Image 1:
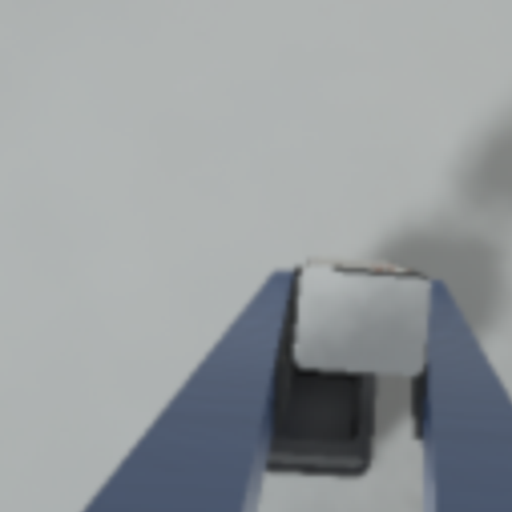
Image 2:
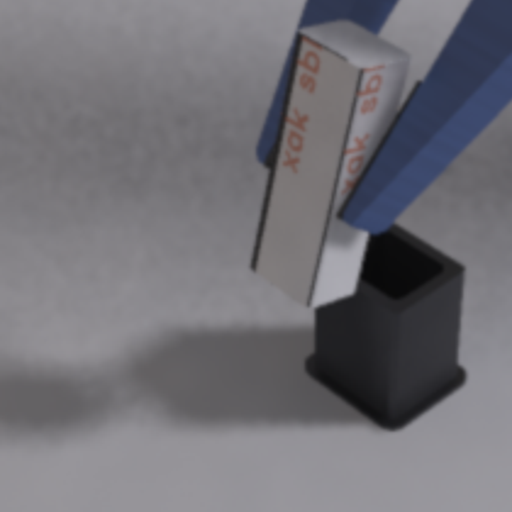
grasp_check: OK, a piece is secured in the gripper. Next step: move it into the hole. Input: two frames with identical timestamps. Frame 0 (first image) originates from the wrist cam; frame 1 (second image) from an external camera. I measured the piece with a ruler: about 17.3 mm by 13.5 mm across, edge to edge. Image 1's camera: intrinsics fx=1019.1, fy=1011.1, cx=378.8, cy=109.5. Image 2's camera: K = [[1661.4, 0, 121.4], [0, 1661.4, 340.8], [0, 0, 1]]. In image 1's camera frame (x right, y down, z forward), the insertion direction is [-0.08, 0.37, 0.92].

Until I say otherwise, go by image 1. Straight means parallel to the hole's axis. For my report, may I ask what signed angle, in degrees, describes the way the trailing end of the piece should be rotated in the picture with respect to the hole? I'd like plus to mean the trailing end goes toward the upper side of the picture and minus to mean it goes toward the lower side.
+15°
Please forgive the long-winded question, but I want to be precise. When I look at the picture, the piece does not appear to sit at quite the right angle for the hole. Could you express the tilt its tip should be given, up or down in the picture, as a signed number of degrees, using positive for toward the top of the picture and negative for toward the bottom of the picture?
-15°
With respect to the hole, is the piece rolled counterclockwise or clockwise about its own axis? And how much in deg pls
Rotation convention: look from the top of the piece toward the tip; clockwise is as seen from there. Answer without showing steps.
0°
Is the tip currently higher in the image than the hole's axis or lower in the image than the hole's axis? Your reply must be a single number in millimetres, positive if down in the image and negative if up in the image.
-17.3
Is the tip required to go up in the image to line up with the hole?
No
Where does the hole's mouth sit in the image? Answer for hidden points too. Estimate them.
(309, 397)
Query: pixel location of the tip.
(350, 297)
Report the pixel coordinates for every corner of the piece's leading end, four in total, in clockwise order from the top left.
(306, 255), (401, 263), (395, 338), (299, 331)
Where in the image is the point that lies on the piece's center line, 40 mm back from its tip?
(360, 314)
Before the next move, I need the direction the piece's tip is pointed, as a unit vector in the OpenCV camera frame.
[-0.06, 0.12, 0.99]
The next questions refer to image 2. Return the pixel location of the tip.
(301, 278)
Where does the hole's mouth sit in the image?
(388, 263)
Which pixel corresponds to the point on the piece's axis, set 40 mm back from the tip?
(343, 89)
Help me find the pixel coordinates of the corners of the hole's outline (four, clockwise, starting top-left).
(329, 258), (381, 225), (449, 268), (396, 302)
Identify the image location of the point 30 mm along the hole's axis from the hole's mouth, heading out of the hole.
(393, 138)
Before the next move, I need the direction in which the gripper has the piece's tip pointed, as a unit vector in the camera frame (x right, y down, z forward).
[-0.13, 0.83, 0.55]
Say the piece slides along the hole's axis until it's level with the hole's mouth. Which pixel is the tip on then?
(301, 290)
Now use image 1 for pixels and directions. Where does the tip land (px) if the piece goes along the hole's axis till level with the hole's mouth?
(349, 300)
